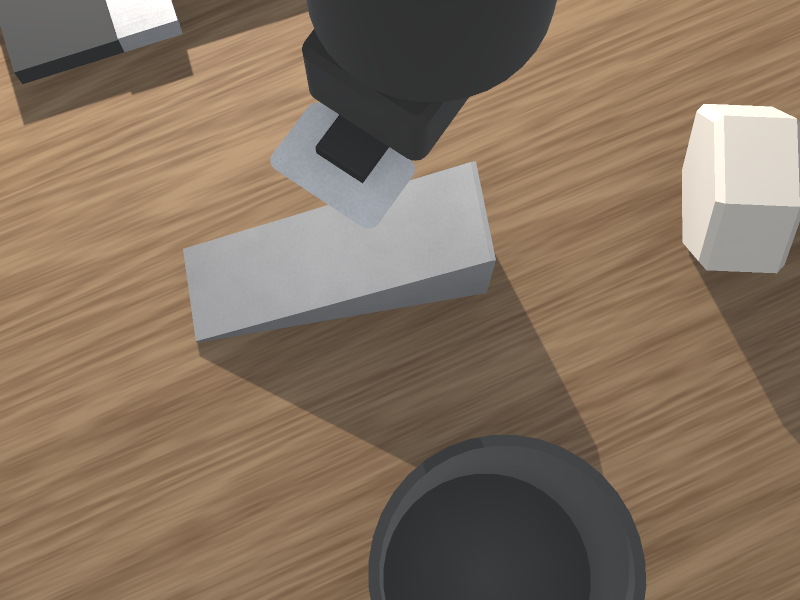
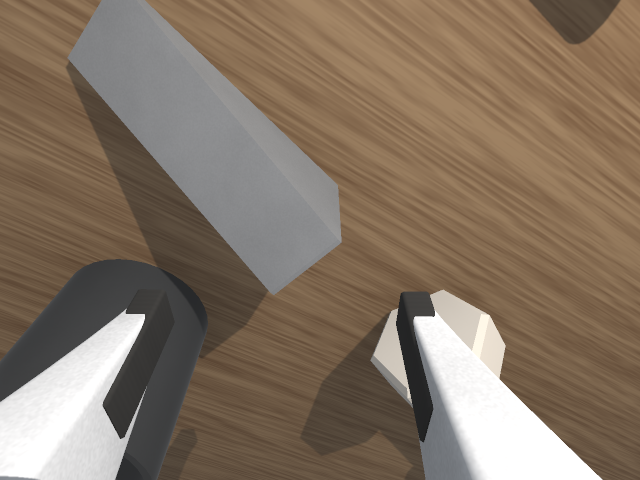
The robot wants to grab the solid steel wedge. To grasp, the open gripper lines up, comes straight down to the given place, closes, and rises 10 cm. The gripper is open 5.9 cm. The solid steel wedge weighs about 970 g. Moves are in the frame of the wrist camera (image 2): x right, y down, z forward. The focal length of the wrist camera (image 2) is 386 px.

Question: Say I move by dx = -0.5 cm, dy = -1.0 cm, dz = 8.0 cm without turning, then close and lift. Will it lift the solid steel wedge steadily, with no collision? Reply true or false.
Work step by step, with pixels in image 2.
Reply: Open fingertips: (226, 254) and (352, 255)
Their height above the table: 2.7 cm
Way in: clear.
The fingers overlap it by 2.3 cm from their tips.
They meet a corner or a slope.
That's too steep for friction to hold.
Answer: false

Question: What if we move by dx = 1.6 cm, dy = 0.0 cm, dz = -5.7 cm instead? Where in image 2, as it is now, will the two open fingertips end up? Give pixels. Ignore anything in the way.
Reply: (116, 391) and (636, 396)

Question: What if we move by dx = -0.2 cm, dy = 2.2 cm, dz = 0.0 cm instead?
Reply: (163, 390) and (390, 392)

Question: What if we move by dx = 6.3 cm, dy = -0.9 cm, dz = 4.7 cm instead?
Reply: (382, 262) and (538, 264)
